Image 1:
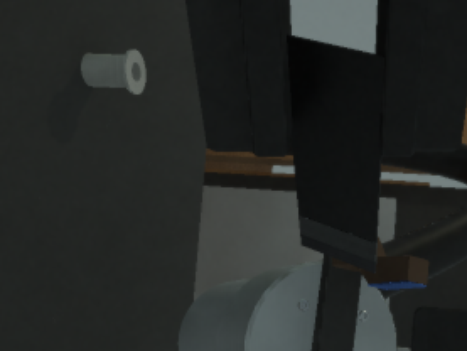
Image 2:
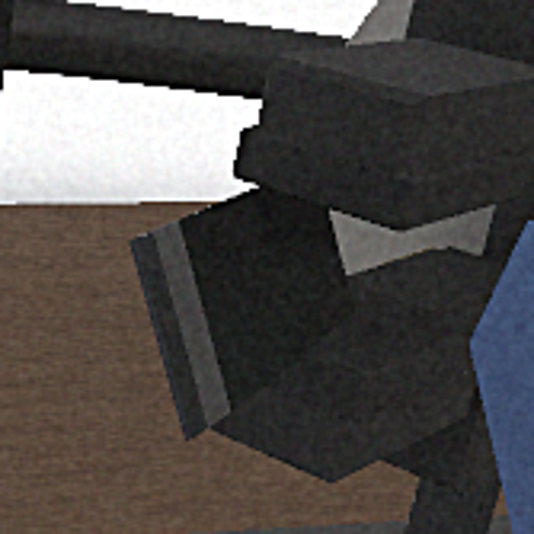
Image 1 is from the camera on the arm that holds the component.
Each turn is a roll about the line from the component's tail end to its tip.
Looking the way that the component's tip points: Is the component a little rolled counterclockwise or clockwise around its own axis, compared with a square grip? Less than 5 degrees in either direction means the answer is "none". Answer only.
Clockwise
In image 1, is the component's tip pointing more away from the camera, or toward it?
Away
